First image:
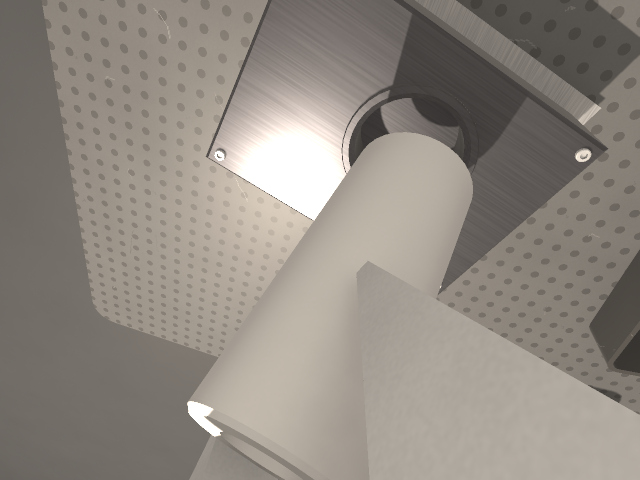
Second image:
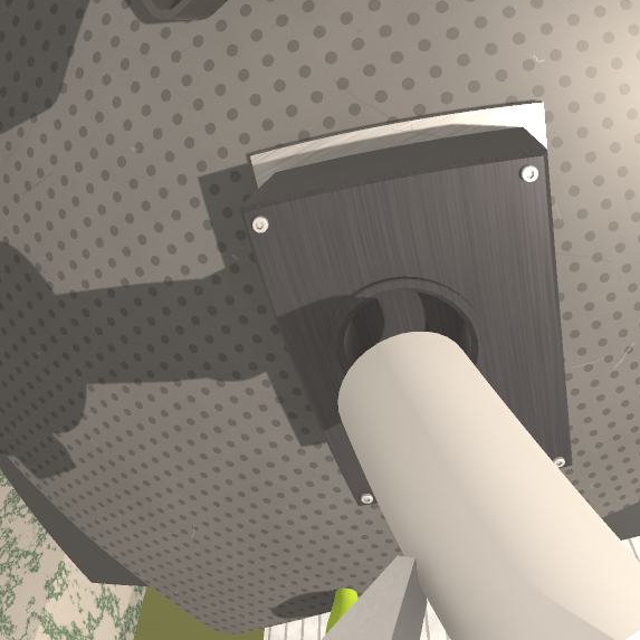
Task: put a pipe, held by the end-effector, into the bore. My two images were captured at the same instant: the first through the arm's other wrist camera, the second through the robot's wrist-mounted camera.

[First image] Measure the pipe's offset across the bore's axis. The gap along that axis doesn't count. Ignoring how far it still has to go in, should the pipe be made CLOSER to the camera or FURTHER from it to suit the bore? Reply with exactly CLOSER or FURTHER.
CLOSER
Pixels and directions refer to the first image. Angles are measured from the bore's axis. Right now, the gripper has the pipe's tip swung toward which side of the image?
Right
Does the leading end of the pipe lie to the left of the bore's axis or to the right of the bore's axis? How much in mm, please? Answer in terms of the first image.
1.4 mm right
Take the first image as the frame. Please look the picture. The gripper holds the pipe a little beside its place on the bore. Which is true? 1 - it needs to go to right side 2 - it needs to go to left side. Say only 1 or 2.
2
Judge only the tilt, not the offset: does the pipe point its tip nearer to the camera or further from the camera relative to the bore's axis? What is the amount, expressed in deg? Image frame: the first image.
12 deg nearer
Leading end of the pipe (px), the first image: (411, 184)
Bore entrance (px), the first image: (407, 154)
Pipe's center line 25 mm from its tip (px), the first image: (382, 239)
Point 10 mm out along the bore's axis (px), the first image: (407, 166)
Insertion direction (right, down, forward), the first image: [0.20, -0.57, 0.80]
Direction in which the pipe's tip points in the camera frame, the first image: [0.45, -0.69, 0.57]
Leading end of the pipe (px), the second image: (406, 392)
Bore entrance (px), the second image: (407, 352)
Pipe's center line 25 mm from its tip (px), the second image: (445, 458)
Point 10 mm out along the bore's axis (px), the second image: (407, 372)
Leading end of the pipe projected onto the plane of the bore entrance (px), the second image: (406, 347)
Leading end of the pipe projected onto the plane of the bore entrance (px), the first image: (411, 157)
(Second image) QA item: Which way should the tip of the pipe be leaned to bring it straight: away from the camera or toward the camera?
The tip should be leaned 2° away from the camera.
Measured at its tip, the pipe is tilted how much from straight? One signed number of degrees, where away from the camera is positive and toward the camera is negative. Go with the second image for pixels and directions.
-2°
